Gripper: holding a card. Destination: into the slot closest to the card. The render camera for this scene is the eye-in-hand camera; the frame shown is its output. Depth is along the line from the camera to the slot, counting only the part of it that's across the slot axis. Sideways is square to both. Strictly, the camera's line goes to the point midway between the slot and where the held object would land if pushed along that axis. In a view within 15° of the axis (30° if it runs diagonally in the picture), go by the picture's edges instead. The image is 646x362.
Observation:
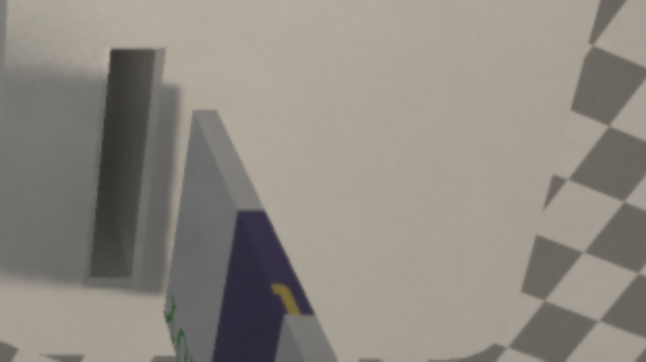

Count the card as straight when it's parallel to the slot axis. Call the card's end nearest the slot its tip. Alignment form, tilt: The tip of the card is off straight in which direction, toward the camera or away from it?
The tip is off straight by 2.2° toward the camera.

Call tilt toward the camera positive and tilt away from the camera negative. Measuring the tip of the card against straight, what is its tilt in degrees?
+2.2°

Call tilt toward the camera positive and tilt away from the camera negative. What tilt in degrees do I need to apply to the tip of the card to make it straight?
-2.2°

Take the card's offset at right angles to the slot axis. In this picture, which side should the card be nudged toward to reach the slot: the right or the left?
It should be nudged toward the left.

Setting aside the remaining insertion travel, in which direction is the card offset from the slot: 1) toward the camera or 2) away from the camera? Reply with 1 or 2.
2
